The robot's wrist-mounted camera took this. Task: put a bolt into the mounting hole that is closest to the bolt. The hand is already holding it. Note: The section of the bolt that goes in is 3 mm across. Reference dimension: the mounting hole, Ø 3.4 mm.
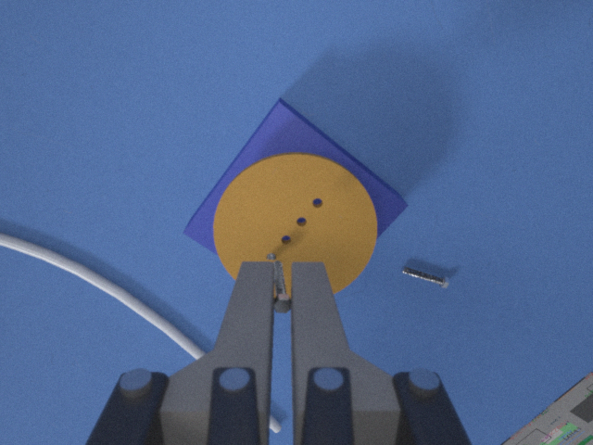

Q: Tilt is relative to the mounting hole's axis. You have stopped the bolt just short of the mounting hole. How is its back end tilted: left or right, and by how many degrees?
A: Right, 5°

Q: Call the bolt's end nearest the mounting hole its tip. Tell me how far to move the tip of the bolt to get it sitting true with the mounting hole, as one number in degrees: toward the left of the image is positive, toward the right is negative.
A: -5°

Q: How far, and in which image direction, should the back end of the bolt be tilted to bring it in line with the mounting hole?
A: 5° to the left

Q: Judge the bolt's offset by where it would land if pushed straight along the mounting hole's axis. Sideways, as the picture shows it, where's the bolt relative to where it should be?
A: Too far left

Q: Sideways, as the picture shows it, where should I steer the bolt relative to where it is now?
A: Further right

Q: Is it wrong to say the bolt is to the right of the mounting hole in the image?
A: Yes
